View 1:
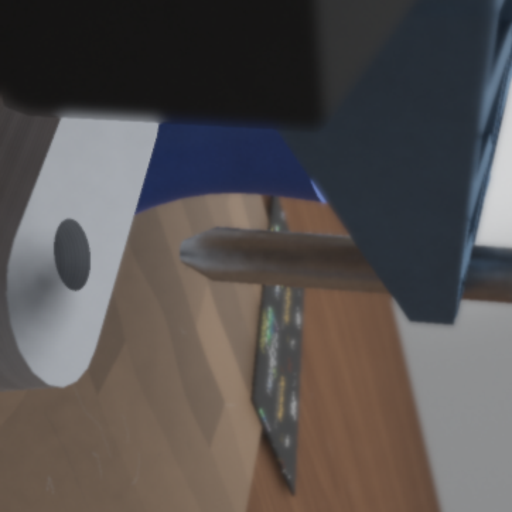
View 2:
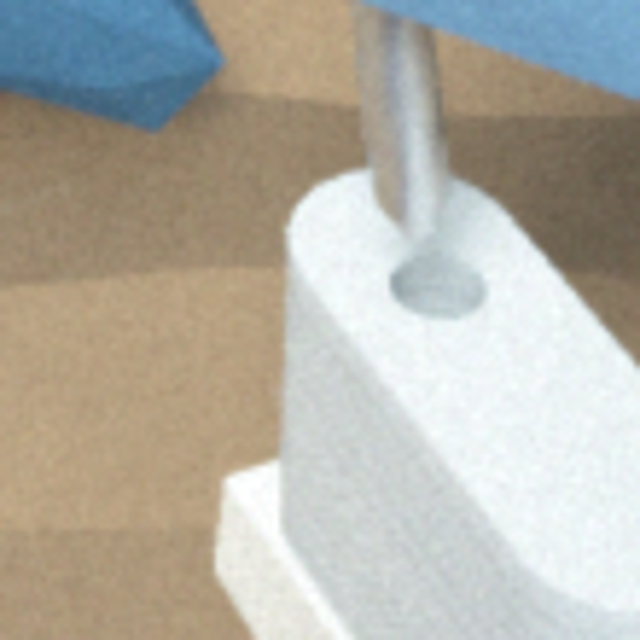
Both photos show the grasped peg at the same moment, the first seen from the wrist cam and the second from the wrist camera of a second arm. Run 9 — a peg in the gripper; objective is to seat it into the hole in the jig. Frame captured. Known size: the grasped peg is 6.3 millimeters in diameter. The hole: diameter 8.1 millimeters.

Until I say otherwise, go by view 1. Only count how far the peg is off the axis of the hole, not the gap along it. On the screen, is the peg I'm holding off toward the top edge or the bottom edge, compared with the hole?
bottom
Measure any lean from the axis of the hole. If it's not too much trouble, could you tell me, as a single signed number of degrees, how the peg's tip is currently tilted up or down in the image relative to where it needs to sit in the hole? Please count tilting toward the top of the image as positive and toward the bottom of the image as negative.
+9°
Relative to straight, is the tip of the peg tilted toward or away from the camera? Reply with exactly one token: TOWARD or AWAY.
AWAY
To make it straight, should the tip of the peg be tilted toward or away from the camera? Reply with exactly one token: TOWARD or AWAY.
TOWARD
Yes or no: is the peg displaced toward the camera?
No
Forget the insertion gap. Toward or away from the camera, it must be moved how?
Toward the camera
